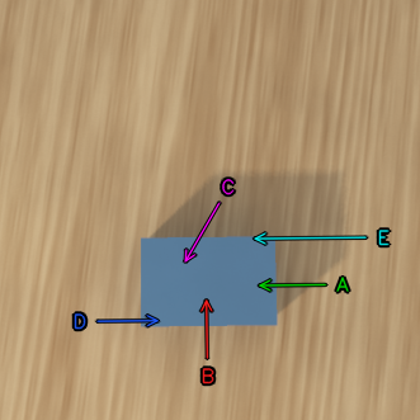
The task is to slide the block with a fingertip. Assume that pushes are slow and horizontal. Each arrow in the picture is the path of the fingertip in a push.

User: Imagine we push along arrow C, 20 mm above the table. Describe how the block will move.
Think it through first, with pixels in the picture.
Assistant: The push goes from [219, 202] to [185, 261].
In the picture, it goes mostly down.
The center of mass is at [207, 281].
The push's line passes left of the center of mass.
Pushing down, left of the center of mass, turns it counterclockwise.
Answer: It slides, and turns counterclockwise by about 15° (seen from above).
